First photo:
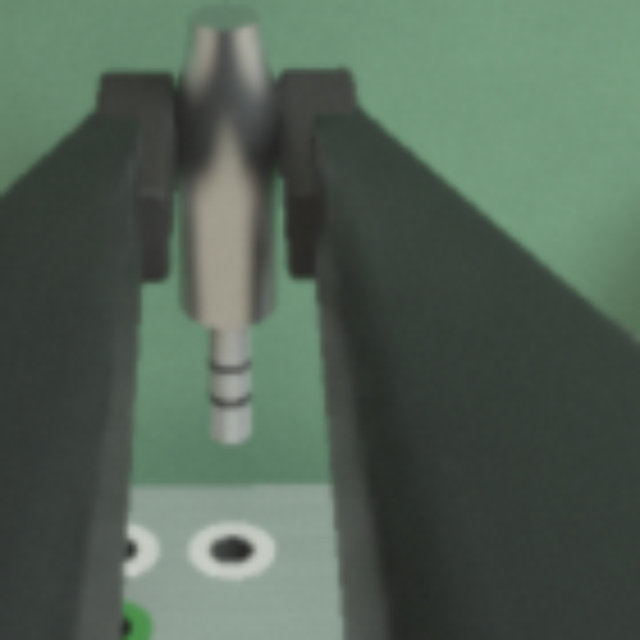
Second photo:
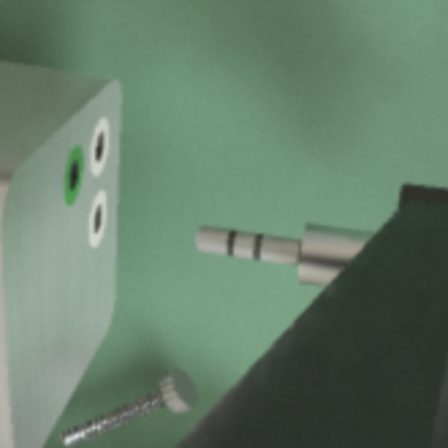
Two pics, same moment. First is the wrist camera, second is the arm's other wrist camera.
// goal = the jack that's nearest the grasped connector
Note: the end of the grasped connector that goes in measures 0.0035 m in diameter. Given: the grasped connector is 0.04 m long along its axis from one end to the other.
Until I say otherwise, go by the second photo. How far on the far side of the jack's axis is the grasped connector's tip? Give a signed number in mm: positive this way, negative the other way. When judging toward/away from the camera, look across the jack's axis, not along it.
-0.5

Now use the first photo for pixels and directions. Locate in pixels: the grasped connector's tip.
(230, 435)

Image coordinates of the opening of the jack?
(231, 550)

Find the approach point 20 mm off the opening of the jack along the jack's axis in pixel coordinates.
(230, 376)

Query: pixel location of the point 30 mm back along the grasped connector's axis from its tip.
(227, 128)

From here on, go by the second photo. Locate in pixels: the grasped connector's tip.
(197, 237)

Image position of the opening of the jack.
(97, 218)

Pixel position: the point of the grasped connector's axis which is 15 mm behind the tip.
(310, 254)

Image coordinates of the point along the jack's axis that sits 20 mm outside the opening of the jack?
(243, 242)

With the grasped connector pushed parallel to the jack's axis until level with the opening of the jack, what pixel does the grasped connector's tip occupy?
(96, 220)

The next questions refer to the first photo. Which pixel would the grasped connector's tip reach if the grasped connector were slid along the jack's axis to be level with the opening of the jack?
(231, 554)

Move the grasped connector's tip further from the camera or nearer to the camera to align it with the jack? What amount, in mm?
Further, 0.5 mm
